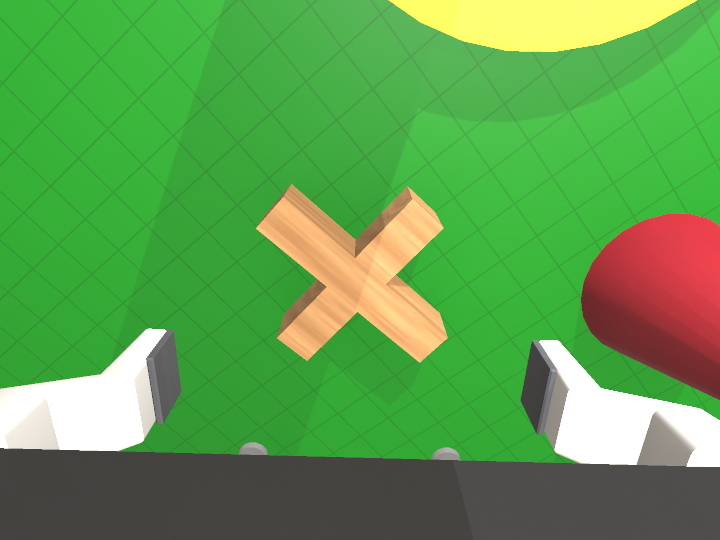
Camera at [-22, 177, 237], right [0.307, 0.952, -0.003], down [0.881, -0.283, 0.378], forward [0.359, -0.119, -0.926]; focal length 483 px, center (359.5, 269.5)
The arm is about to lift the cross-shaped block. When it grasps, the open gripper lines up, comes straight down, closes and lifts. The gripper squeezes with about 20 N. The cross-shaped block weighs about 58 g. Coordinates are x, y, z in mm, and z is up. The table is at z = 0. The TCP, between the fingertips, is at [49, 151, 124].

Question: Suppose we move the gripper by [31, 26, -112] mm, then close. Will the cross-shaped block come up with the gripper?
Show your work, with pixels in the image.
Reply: Open fingertips: [330, 274] and [518, 280]
Their height above the table: 11 mm
Way in: a finger hits the cross-shaped block at [328, 268].
Answer: No
